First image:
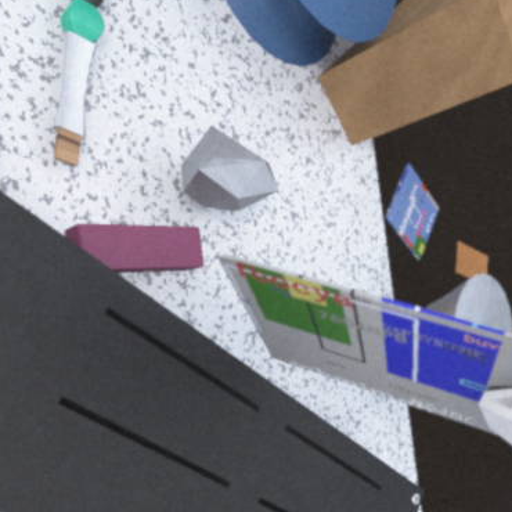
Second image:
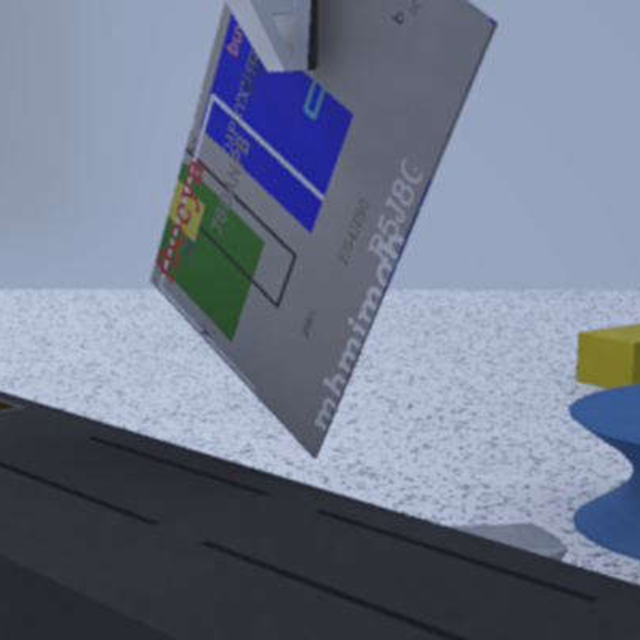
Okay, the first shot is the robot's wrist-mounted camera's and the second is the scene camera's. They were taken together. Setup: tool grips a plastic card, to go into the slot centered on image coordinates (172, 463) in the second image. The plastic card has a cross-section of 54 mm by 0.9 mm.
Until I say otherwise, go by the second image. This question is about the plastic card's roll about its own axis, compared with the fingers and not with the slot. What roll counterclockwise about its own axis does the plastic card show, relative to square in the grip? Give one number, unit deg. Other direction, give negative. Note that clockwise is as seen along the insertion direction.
19
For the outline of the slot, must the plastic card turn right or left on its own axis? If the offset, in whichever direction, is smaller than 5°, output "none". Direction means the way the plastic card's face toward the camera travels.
none
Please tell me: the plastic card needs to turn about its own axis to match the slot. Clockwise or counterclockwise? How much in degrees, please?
0°
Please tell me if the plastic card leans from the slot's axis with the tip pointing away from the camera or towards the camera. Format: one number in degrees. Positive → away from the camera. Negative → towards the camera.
28
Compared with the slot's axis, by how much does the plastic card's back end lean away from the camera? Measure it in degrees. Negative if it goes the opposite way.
-28
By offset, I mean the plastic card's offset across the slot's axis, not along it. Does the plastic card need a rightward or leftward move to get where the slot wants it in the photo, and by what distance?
Leftward, 11.2 mm
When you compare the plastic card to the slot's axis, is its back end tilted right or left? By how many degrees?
Right, 15°
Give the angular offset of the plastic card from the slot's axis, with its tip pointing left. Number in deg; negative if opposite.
15
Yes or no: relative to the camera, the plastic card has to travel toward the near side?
Yes
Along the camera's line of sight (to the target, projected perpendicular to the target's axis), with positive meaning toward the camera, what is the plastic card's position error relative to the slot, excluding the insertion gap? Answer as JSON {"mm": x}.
{"mm": -9.3}
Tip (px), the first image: (248, 313)
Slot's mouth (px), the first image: (191, 365)
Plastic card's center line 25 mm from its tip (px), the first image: (339, 341)
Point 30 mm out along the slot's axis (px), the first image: (265, 362)
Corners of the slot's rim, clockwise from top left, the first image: (109, 307), (259, 406), (257, 411), (106, 314)
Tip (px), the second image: (229, 366)
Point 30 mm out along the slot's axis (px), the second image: (167, 304)
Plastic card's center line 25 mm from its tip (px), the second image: (264, 260)
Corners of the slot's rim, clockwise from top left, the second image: (87, 438), (95, 437), (271, 493), (262, 495)
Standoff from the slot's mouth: 16.5 mm
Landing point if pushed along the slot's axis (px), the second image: (230, 449)
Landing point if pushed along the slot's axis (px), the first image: (210, 318)
